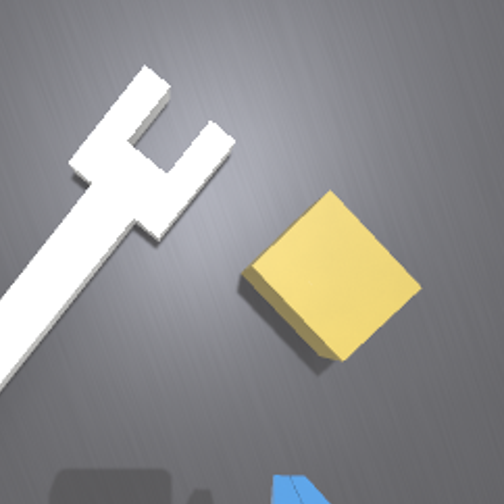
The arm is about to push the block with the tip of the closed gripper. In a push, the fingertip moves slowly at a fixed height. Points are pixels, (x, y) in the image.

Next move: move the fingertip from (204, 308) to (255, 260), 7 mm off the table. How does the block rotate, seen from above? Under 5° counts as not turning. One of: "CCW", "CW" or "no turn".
CW
